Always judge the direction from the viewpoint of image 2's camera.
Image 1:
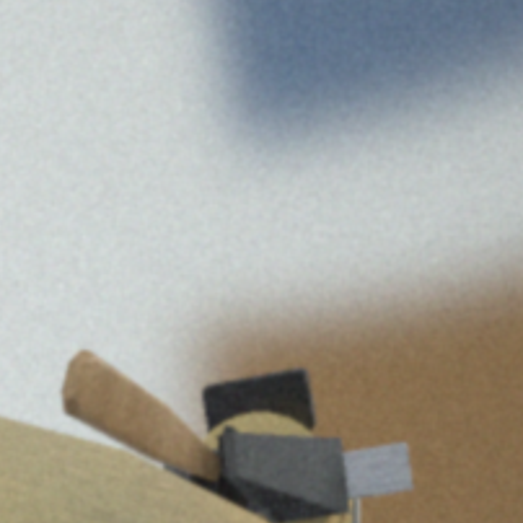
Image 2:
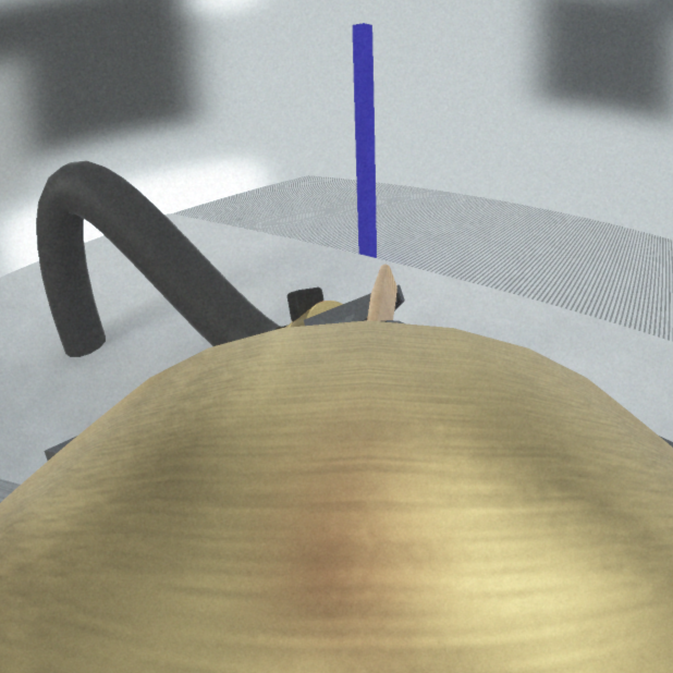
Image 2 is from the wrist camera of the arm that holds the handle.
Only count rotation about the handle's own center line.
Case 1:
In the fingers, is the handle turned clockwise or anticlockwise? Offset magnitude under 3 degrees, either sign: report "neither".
Anticlockwise
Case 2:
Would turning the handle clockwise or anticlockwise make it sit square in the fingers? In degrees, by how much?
20 degrees clockwise
